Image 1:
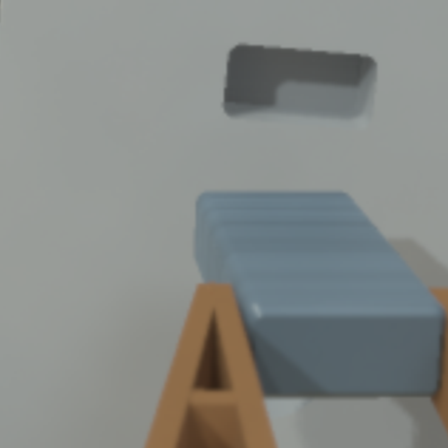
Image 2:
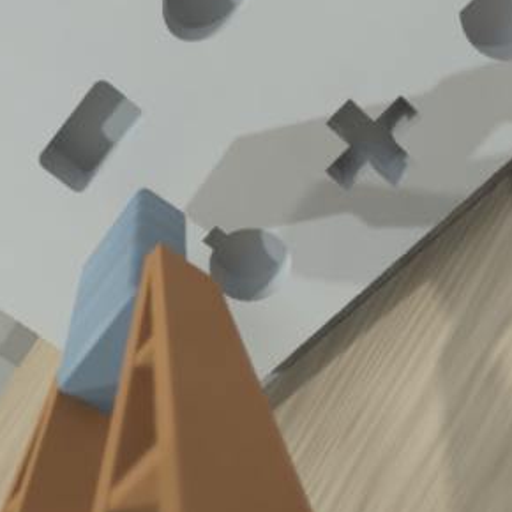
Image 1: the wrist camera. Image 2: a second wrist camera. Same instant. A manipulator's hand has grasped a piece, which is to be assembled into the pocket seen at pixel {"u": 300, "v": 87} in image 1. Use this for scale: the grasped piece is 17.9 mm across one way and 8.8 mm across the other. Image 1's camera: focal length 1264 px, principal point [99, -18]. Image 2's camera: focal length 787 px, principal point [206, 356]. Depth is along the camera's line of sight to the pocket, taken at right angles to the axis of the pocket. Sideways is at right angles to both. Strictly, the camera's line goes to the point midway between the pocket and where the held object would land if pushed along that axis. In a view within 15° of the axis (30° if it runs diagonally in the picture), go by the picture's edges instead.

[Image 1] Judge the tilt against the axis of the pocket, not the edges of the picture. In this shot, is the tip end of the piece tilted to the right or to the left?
It's tilted to the left.

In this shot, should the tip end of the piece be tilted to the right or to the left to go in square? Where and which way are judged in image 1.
It should be tilted to the right.

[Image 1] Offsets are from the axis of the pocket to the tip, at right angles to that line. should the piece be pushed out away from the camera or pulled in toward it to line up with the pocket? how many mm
pulled in toward the camera, 9 mm

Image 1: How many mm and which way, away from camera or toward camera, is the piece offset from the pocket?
9 mm away from the camera.

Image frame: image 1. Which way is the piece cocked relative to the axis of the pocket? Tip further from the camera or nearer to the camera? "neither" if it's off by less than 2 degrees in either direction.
Nearer

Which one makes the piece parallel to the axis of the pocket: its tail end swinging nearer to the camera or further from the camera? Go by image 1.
Nearer

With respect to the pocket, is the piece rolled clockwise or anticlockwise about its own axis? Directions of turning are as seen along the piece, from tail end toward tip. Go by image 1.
Anticlockwise

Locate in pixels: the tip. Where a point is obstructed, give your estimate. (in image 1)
[272, 226]

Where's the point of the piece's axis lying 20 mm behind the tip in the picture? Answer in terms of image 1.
[311, 293]

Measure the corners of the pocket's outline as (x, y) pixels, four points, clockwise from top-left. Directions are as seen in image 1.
[229, 42], [379, 56], [370, 130], [221, 117]

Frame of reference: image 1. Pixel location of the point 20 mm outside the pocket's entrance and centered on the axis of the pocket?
[329, 124]

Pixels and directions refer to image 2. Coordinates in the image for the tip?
[133, 242]

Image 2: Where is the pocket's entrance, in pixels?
[90, 138]

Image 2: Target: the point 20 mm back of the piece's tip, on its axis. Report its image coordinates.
[126, 302]

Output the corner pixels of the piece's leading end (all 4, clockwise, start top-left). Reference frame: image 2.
[144, 190], [181, 215], [123, 291], [86, 268]

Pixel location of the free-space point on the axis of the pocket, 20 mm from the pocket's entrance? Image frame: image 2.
[71, 185]

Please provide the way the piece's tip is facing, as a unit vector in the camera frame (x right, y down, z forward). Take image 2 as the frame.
[-0.03, -0.53, 0.85]

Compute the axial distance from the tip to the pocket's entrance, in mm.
14 mm

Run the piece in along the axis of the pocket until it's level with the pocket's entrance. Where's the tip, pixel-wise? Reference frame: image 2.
[140, 206]

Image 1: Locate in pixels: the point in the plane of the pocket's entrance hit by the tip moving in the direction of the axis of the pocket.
[257, 191]

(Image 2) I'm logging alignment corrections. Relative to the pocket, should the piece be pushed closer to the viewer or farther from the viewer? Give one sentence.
It should be pushed closer to the viewer.

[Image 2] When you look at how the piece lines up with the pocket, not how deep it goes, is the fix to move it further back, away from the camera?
No

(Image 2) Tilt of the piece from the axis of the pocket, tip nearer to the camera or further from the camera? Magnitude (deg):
Further, 3 degrees

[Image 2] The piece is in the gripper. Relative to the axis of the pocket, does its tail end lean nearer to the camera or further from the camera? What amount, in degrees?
Nearer, 3 degrees
